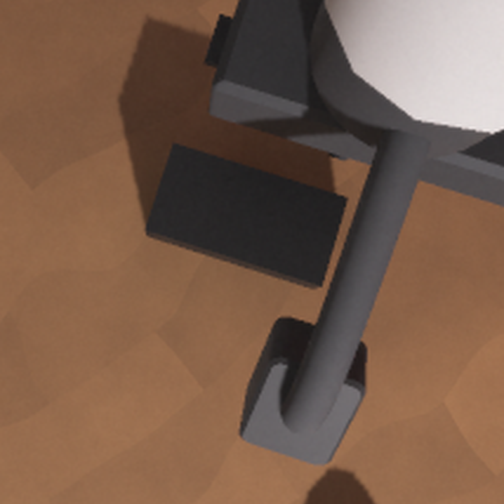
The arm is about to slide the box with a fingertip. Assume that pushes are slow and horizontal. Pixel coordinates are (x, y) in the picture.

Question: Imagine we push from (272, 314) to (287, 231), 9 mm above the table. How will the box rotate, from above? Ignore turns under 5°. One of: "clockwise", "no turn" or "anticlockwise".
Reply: anticlockwise
